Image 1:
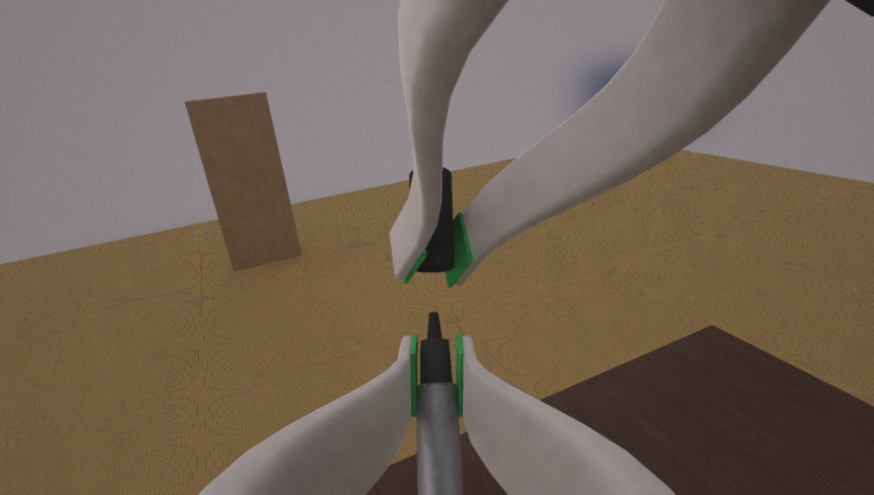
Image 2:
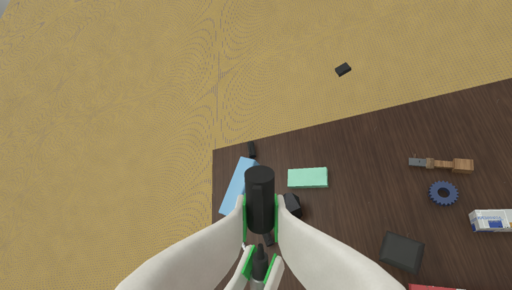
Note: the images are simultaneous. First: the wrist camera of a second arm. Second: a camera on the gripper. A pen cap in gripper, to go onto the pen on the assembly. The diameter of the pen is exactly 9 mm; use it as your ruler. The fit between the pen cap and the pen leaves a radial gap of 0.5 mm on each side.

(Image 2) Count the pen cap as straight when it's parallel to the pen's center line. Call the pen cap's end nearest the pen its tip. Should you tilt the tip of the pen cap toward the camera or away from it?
toward

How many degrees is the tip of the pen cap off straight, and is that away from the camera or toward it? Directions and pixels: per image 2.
4.9°, away from the camera
